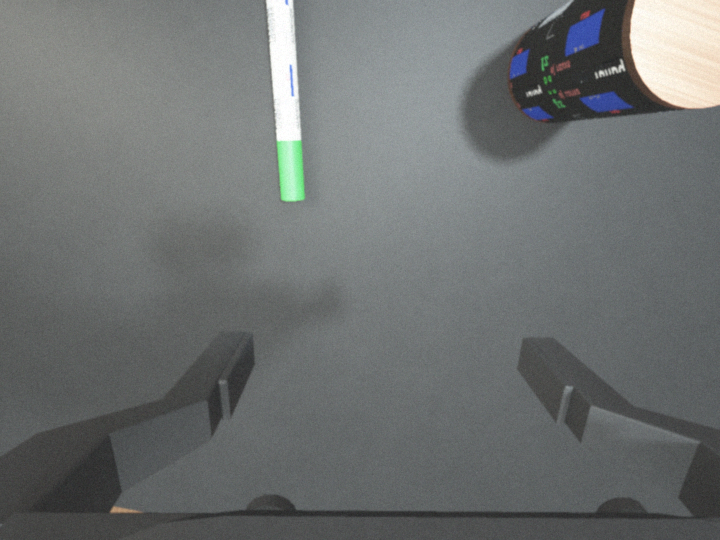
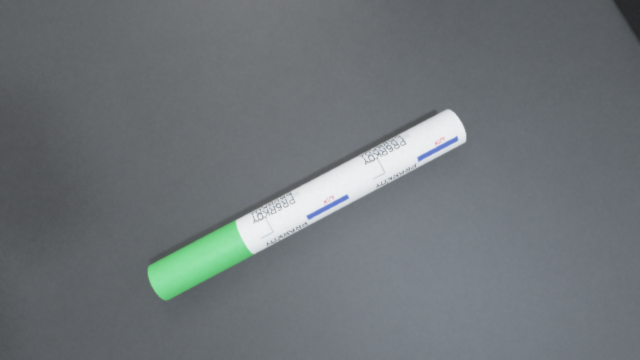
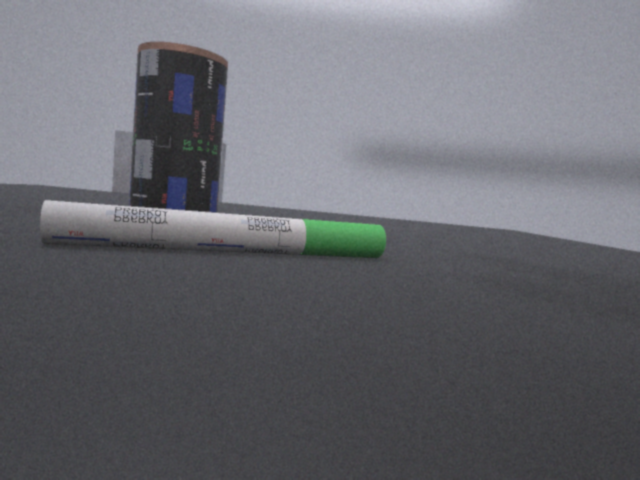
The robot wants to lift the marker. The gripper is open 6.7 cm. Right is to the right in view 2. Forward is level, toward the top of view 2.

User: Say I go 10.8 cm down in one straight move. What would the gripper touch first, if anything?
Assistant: Nothing
